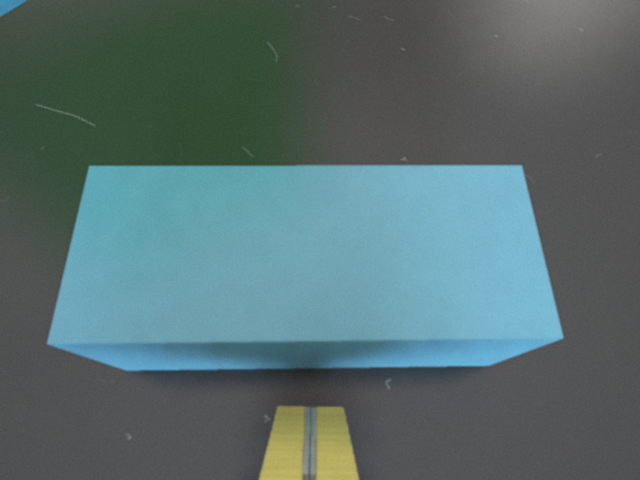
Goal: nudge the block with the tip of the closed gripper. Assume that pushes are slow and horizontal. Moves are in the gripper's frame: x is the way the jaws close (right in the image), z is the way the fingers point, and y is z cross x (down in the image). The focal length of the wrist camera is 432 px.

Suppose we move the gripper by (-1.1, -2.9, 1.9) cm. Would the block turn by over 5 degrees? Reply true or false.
true
